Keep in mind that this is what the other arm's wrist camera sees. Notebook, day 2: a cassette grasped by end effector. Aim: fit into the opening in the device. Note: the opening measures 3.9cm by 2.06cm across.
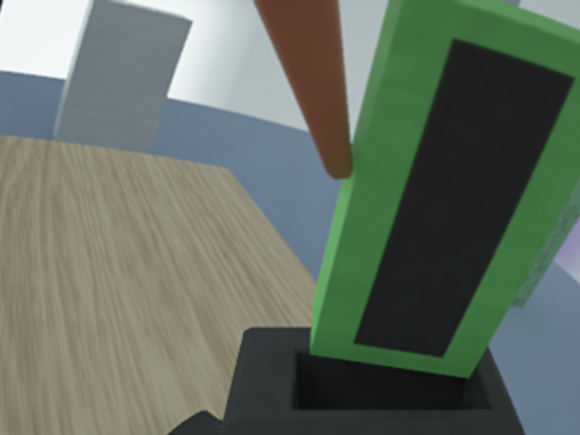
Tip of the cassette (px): (389, 340)
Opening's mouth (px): (389, 377)
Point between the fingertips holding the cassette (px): (474, 161)
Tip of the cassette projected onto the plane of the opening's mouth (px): (388, 360)

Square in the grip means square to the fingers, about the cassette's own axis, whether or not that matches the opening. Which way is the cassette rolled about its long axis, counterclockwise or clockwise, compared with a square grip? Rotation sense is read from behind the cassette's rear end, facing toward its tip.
Clockwise

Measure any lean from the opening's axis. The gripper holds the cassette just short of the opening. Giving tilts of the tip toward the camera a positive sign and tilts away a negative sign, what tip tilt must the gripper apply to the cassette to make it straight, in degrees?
+13°

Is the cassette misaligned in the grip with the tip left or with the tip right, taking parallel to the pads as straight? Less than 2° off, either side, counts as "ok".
Left

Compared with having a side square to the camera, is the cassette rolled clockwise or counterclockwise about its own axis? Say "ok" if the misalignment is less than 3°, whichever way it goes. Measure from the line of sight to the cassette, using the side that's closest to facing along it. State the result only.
Counterclockwise

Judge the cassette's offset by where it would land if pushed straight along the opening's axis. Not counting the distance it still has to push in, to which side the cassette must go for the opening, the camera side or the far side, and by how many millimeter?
To the camera side, 6.2 mm.

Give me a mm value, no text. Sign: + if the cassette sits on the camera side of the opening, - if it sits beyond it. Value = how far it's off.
-6.2

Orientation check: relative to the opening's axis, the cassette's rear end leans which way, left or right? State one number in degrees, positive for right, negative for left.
13

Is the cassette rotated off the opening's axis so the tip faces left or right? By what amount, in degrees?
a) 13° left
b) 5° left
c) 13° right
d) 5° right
a
